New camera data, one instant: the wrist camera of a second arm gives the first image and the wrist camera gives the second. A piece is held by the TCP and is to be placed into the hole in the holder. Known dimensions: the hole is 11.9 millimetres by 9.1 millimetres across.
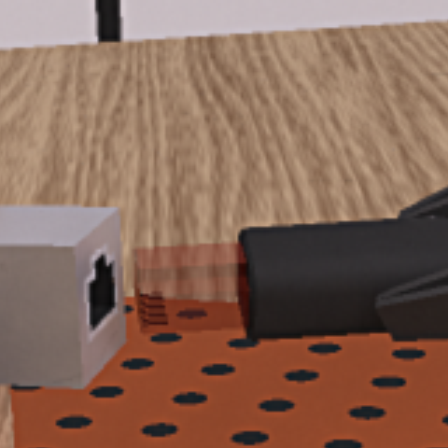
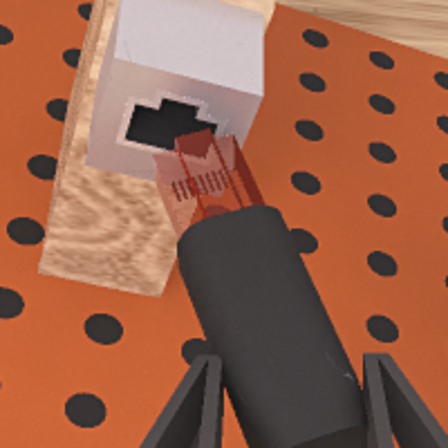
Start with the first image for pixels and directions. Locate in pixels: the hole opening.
(101, 295)
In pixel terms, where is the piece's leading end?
(136, 291)
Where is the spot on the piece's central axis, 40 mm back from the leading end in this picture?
(421, 273)
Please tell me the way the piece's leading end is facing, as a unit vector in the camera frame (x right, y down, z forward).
[-1.00, 0.06, 0.01]
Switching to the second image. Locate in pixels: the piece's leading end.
(193, 158)
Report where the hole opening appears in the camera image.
(170, 131)
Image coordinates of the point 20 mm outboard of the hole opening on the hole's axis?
(162, 233)
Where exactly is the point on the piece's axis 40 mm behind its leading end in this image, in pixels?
(295, 397)
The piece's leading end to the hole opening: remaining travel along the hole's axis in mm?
4.0 mm
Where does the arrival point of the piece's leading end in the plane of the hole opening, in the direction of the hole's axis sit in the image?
(194, 139)
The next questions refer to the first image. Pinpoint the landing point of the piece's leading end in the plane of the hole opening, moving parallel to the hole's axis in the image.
(109, 290)
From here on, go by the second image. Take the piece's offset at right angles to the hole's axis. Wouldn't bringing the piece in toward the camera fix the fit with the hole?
Yes
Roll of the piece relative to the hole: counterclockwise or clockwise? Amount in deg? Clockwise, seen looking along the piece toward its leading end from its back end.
counterclockwise, 19 degrees
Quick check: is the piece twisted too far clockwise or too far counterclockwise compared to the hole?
counterclockwise
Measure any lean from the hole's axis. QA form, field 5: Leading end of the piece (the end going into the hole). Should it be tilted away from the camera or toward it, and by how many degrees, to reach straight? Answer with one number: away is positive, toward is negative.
6°
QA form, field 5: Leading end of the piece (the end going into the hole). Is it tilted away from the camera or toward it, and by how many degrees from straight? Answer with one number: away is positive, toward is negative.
-6°
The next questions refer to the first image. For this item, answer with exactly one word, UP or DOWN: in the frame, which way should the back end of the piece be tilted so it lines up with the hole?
DOWN
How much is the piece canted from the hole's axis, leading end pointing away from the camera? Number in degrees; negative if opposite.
-21
